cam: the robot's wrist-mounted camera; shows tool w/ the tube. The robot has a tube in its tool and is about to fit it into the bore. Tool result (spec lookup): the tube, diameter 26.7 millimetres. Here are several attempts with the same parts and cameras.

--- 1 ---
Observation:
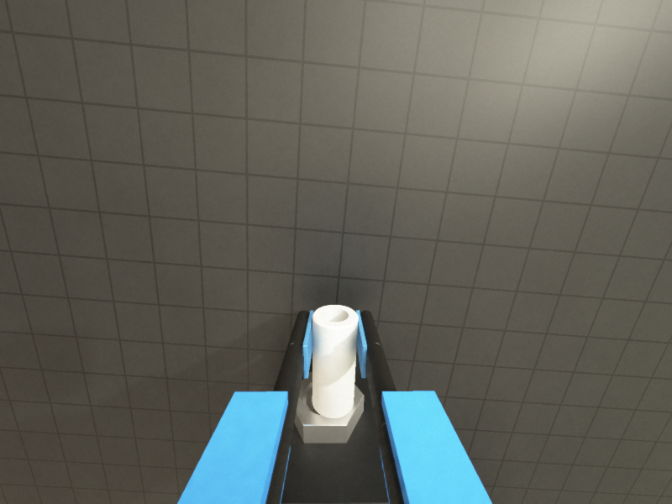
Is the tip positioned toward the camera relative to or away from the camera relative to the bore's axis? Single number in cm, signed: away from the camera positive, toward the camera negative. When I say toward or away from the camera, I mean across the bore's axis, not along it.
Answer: -0.5
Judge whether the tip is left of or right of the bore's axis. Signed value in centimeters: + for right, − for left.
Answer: 0.4
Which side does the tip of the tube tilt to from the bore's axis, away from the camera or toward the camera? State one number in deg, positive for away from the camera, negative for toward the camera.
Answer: 0
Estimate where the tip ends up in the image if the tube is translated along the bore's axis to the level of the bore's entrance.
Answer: (332, 400)

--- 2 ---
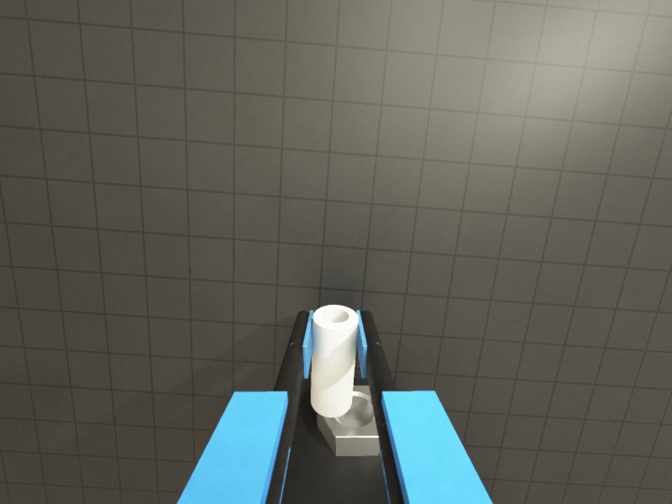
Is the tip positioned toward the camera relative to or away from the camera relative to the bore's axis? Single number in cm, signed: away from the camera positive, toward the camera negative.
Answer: -0.5
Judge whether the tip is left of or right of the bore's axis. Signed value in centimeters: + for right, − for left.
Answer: -1.5
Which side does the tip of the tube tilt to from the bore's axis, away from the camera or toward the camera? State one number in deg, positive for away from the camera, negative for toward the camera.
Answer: 6
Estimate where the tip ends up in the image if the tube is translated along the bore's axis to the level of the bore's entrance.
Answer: (331, 413)

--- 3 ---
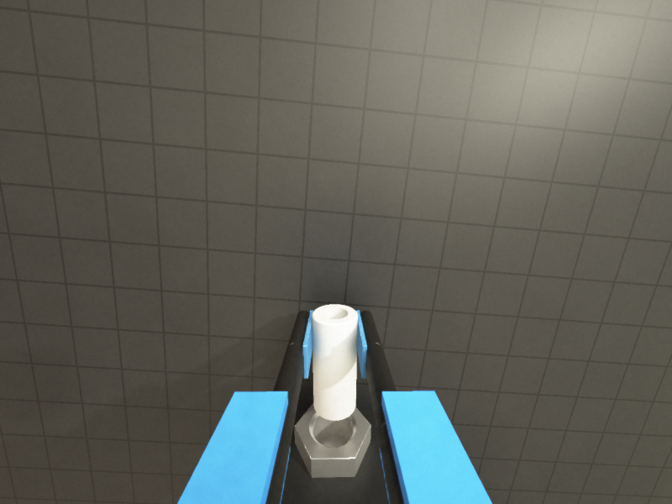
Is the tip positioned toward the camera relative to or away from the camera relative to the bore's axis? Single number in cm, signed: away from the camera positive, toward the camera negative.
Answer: -0.2
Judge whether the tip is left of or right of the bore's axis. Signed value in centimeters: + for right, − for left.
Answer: 0.1
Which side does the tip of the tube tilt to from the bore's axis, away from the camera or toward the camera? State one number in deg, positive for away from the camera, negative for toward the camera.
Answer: 0
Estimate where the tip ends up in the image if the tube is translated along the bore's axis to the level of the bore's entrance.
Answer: (334, 427)

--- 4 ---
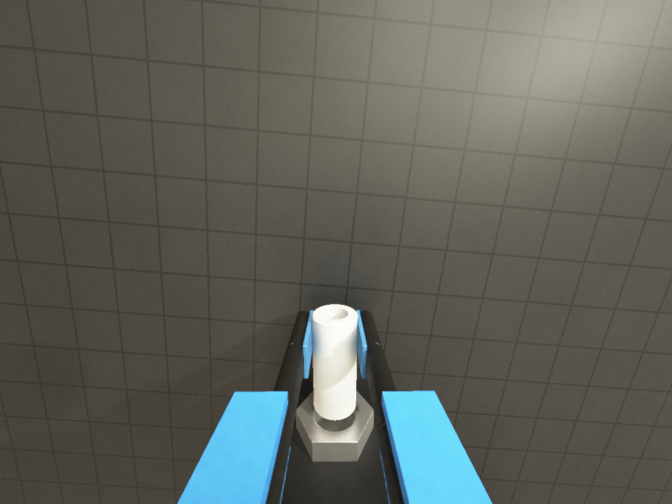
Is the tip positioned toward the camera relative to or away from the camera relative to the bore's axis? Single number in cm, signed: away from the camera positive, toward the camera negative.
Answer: 0.0
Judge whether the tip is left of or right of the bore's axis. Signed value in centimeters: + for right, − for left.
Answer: 0.0
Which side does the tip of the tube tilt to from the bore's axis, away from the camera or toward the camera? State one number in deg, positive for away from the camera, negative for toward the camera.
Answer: 0
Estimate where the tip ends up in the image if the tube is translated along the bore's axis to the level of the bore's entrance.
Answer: (334, 409)

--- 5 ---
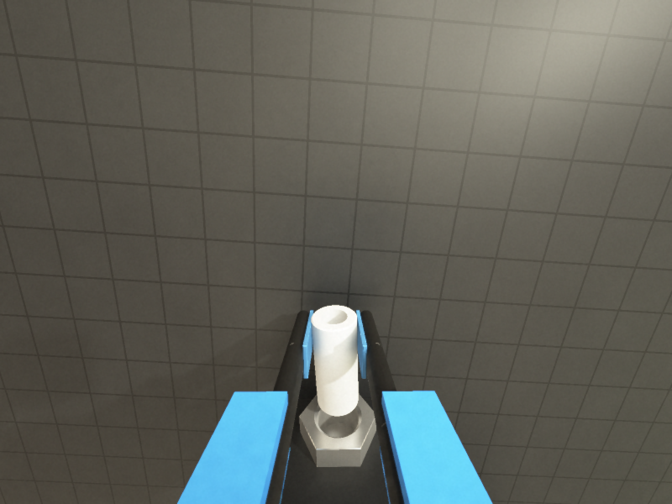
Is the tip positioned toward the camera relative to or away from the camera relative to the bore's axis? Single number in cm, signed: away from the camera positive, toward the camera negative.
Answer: 0.4
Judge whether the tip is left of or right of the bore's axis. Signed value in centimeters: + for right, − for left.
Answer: 0.0
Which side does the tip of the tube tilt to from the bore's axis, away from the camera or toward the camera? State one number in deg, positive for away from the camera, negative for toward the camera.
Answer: 3
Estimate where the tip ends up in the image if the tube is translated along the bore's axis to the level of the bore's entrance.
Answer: (338, 409)

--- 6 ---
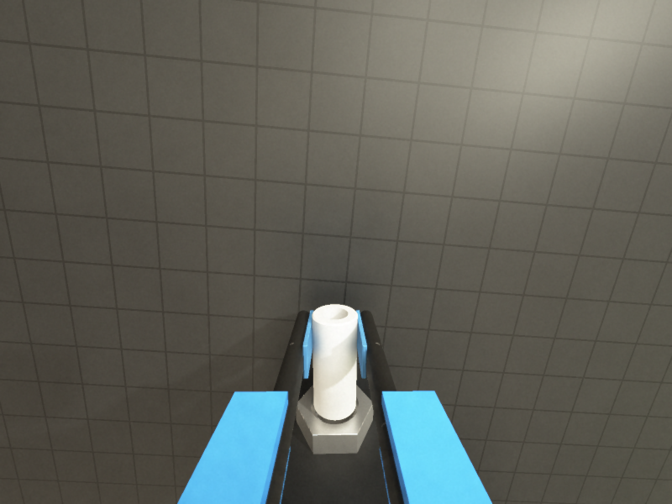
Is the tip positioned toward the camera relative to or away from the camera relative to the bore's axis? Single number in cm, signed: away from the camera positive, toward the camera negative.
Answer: -0.2
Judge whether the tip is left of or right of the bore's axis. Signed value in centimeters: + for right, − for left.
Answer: 0.0
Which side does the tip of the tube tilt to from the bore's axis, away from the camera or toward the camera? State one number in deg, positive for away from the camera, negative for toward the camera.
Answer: 0
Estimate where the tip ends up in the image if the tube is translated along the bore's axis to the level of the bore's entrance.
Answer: (334, 405)

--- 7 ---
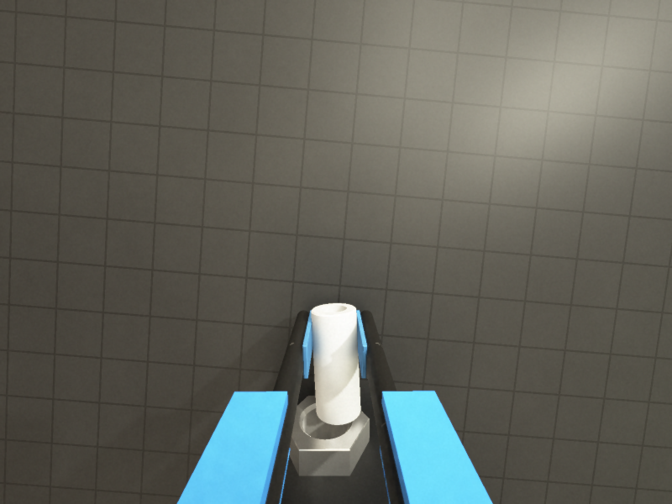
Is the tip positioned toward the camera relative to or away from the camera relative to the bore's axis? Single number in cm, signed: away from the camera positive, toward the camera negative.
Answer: 0.6
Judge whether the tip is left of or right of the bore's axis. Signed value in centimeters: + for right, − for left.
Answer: 0.7
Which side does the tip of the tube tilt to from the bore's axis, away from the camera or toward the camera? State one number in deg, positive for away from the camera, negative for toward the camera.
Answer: 0
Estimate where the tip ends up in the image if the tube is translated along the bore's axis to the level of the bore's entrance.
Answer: (338, 411)

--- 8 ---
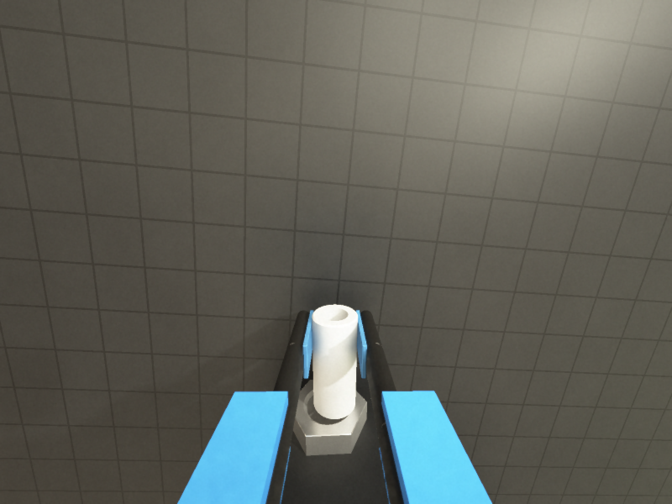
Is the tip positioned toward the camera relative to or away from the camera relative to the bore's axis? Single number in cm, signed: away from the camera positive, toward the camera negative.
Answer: 0.1
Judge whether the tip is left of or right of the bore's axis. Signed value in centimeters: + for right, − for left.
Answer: 0.4
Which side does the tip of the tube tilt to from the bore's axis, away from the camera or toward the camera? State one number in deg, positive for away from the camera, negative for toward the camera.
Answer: 1
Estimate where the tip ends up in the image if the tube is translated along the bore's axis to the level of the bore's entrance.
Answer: (334, 401)
